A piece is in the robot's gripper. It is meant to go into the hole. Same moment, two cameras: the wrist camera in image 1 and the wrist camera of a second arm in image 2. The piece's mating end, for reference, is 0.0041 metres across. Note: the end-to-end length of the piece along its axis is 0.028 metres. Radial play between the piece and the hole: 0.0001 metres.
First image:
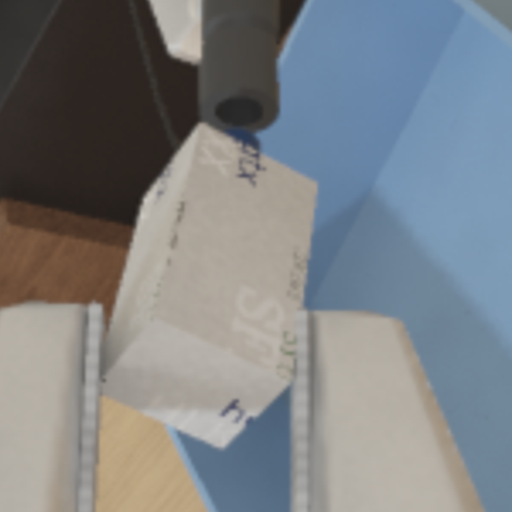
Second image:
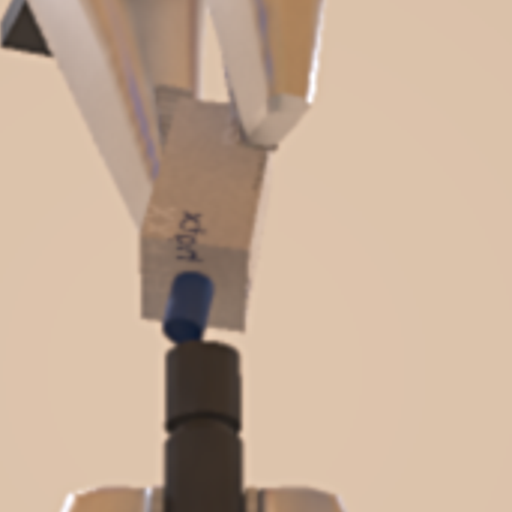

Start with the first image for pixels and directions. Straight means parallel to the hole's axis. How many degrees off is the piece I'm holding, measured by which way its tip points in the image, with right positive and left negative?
7°
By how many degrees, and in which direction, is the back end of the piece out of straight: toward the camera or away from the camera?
15°, toward the camera
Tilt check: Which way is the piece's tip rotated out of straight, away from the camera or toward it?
The tip is rotated 15° away from the camera.
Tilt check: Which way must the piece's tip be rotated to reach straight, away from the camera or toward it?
The tip must be rotated 15° toward the camera.
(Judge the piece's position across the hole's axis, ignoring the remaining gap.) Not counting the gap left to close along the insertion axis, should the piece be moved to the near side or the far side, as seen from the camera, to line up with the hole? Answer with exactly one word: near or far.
near
